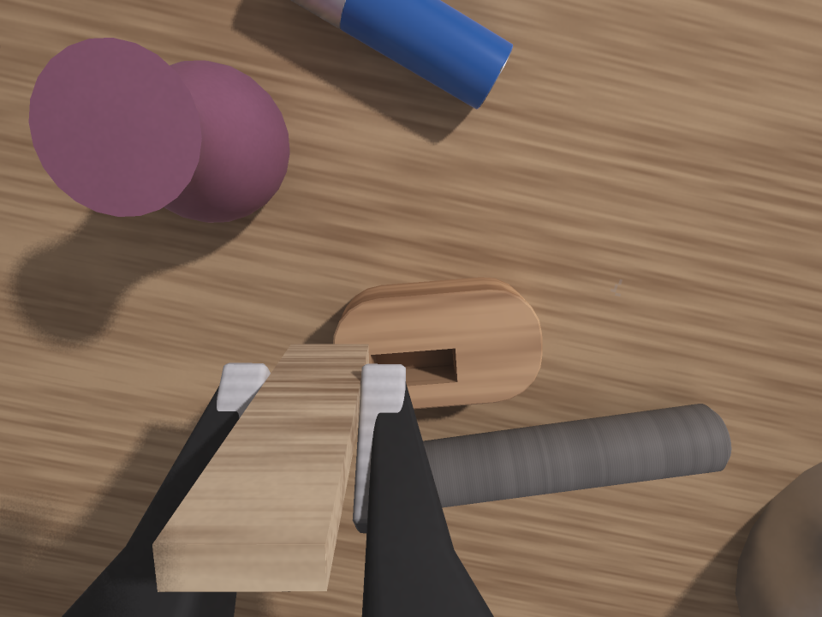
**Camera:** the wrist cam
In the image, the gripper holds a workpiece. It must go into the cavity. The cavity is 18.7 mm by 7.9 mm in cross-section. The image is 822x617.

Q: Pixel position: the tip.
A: (330, 355)
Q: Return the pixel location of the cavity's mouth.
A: (414, 368)
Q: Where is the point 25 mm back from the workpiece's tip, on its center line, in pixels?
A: (309, 405)
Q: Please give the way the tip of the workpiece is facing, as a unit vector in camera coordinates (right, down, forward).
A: [-0.01, -0.22, 0.98]
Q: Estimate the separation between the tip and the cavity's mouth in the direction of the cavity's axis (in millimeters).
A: 8.0
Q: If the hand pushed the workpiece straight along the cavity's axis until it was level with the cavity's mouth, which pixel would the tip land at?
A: (335, 343)
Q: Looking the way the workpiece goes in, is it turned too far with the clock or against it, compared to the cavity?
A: With it
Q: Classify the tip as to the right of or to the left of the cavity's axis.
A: Left
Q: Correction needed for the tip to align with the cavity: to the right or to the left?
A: Right
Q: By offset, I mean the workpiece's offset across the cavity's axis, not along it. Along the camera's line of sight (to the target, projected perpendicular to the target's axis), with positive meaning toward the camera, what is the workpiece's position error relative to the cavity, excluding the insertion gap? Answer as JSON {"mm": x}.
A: {"mm": 2.4}
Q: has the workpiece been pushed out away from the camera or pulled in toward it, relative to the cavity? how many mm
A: pulled in toward the camera, 2.4 mm
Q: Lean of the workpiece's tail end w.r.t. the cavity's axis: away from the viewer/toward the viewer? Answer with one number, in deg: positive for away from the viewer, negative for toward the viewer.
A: -1
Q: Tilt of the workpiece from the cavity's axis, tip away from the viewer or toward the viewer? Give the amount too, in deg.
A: 1 degree away
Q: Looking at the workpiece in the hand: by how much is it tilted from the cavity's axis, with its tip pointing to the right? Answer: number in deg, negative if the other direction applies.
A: 0
